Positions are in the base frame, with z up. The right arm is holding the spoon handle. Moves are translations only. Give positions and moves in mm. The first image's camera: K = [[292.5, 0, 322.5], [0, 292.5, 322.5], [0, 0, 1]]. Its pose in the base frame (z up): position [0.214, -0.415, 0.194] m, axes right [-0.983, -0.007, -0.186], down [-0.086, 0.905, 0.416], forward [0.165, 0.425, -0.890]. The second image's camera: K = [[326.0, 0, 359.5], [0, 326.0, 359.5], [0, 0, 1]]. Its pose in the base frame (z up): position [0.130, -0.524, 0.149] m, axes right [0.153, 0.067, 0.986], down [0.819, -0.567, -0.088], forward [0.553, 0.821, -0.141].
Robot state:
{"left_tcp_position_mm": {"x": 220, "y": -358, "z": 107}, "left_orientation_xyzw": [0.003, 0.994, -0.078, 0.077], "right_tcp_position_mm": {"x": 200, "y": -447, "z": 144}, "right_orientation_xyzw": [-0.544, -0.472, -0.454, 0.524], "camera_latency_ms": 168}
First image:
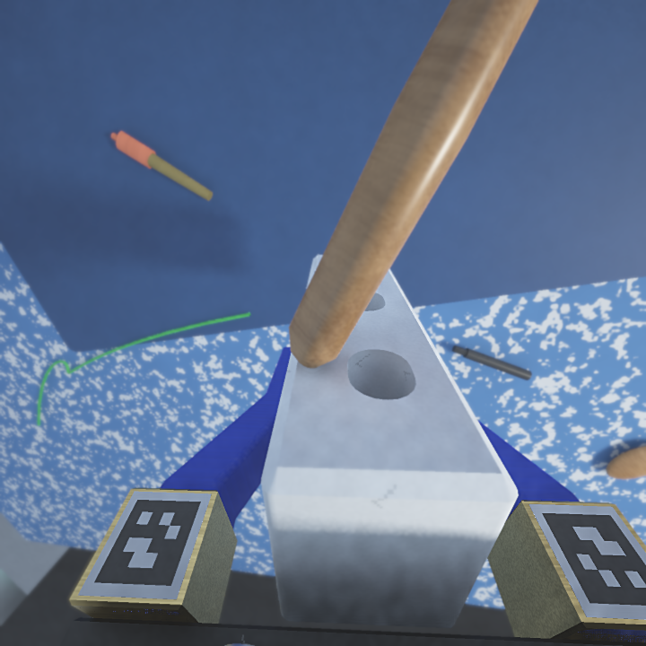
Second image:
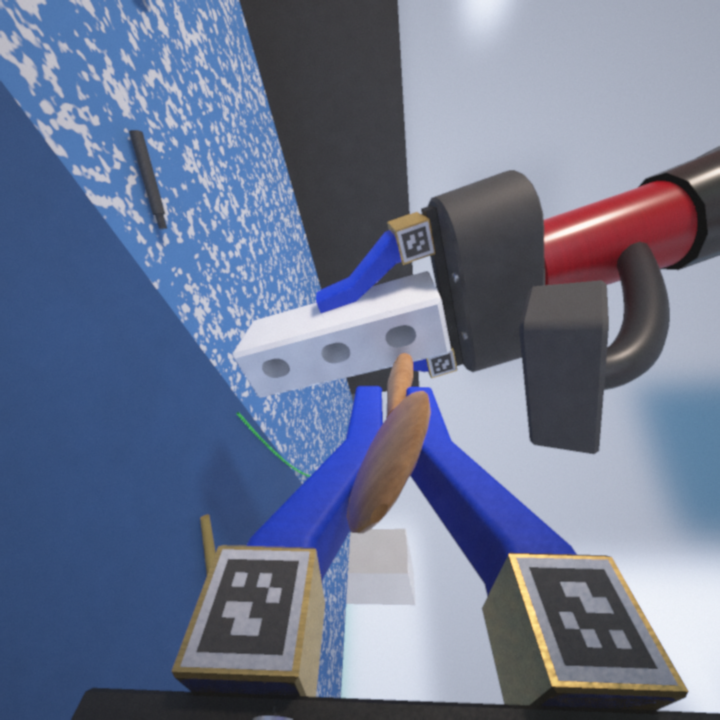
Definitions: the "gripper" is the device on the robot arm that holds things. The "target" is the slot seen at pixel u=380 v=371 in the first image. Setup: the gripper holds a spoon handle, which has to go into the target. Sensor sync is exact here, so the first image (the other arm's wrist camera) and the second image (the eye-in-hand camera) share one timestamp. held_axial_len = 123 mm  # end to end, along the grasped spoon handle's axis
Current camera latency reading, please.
168 ms

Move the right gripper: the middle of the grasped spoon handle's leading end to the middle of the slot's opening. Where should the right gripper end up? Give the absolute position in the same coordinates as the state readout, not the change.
{"x": 186, "y": -446, "z": 144}

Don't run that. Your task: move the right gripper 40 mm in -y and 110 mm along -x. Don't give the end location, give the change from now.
{"x": -110, "y": -40, "z": 0}
